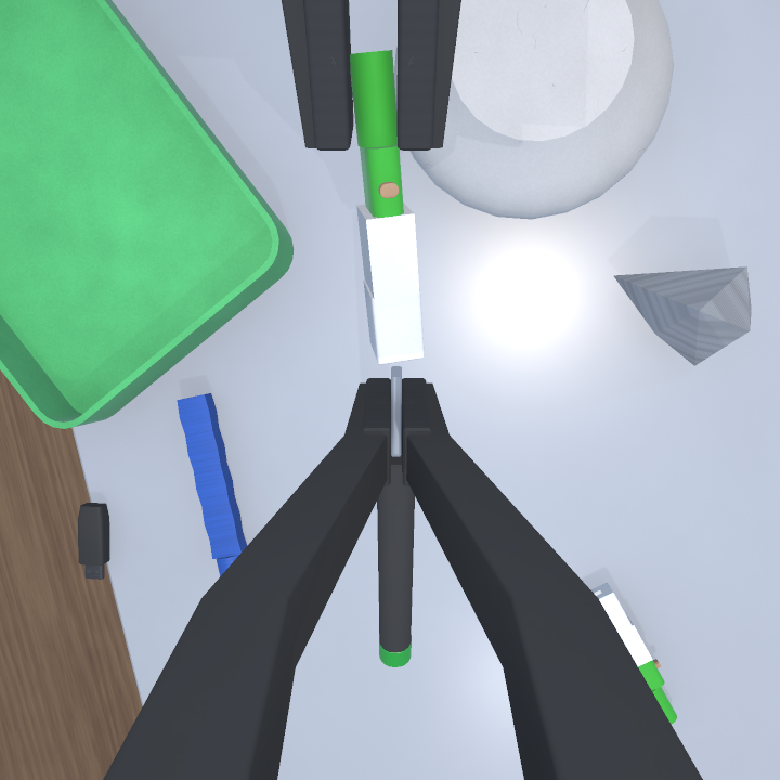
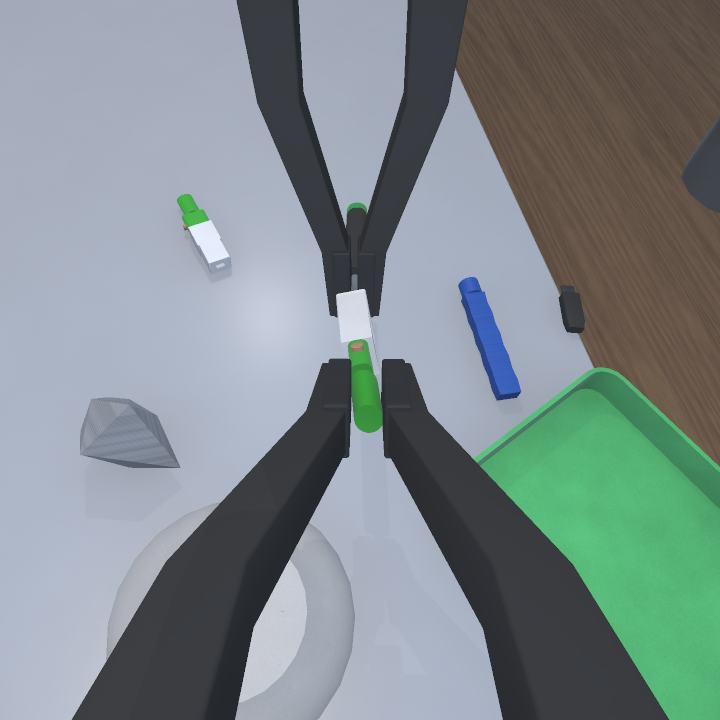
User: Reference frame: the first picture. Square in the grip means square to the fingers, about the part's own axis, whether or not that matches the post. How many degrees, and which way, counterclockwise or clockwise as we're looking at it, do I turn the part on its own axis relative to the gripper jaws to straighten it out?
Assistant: 10 degrees clockwise
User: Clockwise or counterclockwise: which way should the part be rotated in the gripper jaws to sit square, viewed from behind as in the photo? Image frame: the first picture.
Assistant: Clockwise
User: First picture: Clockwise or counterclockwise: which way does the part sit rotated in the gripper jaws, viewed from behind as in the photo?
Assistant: Counterclockwise
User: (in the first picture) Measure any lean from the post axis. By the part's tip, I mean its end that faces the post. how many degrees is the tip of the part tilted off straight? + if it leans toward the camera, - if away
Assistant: +3°
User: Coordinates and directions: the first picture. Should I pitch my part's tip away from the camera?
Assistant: Yes.
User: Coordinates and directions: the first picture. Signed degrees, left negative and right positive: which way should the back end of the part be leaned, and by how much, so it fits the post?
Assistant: +5°
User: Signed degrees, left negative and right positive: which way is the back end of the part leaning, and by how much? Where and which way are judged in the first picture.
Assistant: -5°
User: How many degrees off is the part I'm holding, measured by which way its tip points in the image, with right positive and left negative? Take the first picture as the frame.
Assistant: 5°
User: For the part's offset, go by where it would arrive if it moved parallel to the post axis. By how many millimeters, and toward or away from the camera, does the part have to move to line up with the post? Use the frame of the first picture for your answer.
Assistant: 4.1 mm away from the camera.
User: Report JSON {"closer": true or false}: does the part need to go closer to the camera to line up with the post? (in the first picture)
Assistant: {"closer": false}
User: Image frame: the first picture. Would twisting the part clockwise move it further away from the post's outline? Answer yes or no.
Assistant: No
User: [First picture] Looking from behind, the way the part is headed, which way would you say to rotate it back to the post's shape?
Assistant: Clockwise.
